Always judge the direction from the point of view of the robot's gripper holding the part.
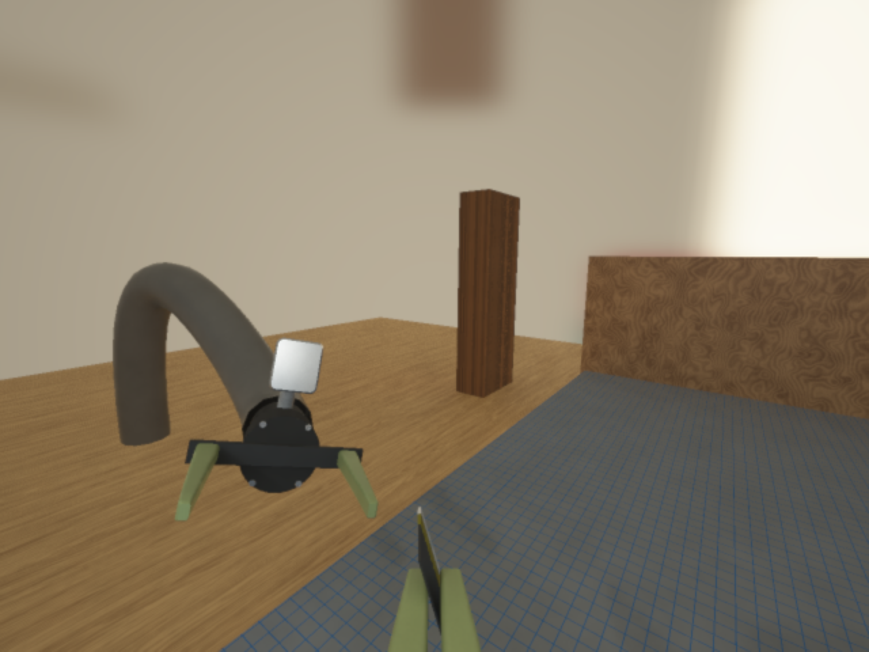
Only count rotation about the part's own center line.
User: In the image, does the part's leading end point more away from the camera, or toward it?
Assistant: Away
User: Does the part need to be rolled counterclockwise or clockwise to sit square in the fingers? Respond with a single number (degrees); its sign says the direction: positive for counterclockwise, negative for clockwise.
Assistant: -17
